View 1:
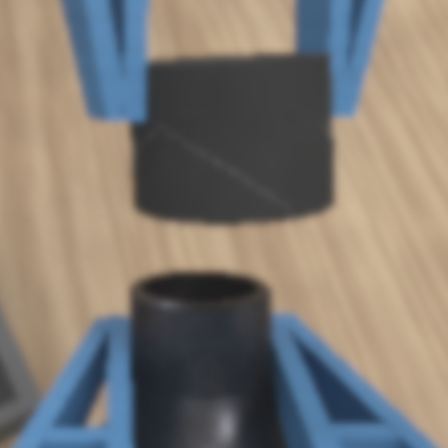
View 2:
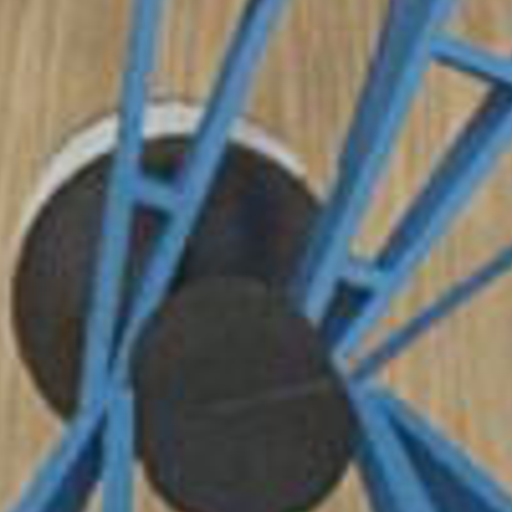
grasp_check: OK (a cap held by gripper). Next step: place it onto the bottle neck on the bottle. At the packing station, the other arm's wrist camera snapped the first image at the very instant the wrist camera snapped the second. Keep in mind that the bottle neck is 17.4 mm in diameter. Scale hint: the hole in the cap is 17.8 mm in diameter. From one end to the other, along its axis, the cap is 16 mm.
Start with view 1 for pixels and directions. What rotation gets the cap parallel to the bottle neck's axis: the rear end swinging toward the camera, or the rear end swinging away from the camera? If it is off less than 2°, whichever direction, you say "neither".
neither

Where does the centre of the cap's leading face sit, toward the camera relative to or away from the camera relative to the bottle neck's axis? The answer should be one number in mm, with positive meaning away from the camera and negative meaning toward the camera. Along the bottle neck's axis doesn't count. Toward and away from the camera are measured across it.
-10.5

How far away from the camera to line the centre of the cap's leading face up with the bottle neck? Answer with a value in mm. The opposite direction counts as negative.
10.5

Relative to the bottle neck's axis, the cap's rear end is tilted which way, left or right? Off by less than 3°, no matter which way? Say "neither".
neither

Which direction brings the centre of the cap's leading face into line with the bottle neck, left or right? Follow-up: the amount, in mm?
3.9 mm left

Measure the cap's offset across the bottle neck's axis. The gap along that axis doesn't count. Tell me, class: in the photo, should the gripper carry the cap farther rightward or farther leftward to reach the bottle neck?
It should carry it farther leftward.
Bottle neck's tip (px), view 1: (199,286)
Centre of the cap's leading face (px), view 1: (233,204)
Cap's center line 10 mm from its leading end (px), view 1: (229,113)
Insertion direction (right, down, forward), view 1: [0.02, 1.00, 0.07]
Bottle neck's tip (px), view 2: (201,410)
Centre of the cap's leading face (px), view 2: (225,368)
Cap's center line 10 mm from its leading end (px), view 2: (238,409)
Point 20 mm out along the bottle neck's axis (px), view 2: (217,496)
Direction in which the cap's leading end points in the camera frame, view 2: [-0.04, -0.25, 0.97]
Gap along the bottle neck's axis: 11.9 mm
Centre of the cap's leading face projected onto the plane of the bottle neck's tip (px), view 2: (214,326)
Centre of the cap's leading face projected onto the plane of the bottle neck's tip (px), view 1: (234,311)
